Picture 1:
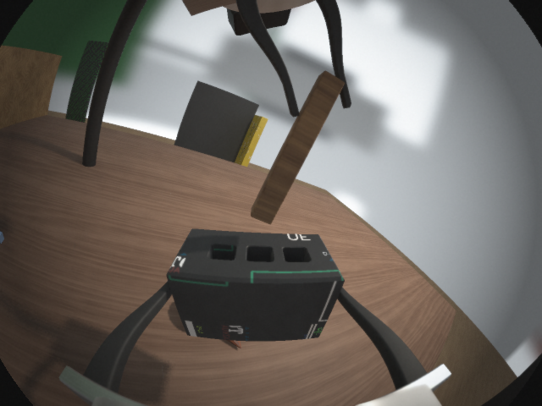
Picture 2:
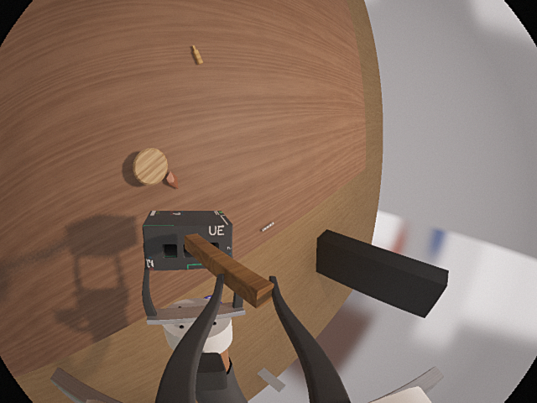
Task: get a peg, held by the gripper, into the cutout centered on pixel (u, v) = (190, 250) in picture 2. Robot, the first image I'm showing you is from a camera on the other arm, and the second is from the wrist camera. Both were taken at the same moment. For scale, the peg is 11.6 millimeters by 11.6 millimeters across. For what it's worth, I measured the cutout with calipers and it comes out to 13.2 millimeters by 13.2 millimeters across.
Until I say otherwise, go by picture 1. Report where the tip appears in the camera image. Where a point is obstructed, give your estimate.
(260, 216)
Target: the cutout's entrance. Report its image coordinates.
(259, 253)
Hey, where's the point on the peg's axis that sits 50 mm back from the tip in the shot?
(304, 130)
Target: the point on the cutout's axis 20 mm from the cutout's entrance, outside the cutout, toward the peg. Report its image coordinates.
(262, 217)
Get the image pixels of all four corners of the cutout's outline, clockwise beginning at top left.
(247, 245), (271, 246), (274, 261), (246, 260)
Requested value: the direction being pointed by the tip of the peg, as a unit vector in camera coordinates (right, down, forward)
[-0.44, 0.85, 0.29]
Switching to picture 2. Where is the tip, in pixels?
(191, 241)
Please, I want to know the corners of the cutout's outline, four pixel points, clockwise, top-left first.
(182, 244), (197, 243), (198, 256), (183, 257)
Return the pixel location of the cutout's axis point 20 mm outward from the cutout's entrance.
(192, 261)
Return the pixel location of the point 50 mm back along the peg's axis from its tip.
(227, 269)
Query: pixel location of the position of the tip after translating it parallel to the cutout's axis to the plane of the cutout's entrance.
(190, 235)
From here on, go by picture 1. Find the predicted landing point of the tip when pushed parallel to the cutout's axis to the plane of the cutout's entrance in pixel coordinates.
(259, 238)
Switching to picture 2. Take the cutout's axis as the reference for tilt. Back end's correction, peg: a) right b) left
b
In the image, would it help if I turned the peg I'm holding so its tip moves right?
Yes
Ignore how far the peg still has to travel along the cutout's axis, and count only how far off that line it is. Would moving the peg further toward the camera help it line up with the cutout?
No
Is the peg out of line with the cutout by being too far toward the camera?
Yes
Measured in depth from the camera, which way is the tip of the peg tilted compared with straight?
Toward the camera
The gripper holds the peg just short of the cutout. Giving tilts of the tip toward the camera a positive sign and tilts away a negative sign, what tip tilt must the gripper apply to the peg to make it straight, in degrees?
-2°
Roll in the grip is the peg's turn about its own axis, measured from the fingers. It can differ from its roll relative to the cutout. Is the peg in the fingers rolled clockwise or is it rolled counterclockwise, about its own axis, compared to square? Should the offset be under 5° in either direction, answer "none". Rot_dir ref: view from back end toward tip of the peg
none
